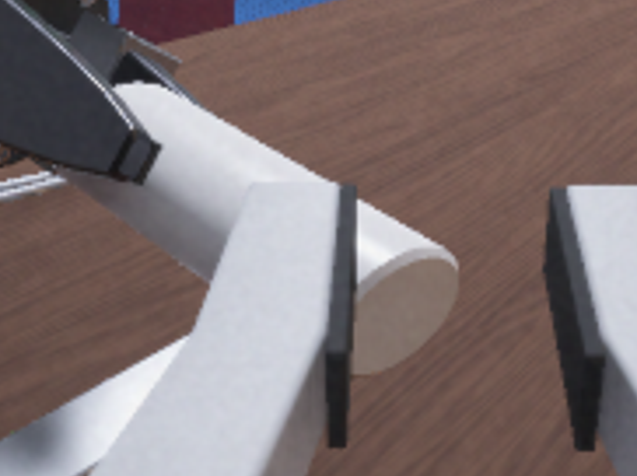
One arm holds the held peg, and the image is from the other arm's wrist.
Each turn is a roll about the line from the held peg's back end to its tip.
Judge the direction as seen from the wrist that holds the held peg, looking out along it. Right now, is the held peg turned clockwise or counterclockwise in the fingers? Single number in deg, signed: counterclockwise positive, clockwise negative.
-30
